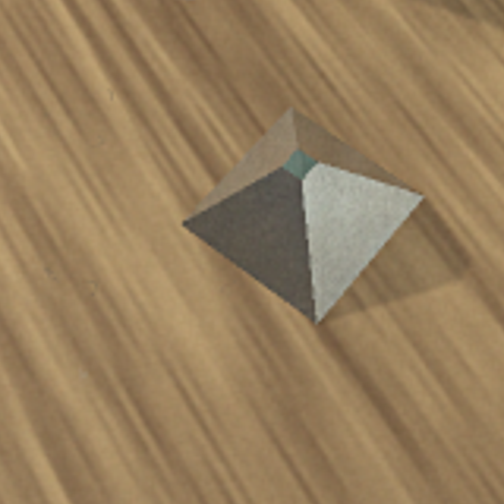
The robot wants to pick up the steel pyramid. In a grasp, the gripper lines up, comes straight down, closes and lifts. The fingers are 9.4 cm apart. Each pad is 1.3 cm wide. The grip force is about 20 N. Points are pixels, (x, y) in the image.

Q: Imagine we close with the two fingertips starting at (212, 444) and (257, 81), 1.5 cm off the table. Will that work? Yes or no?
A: No
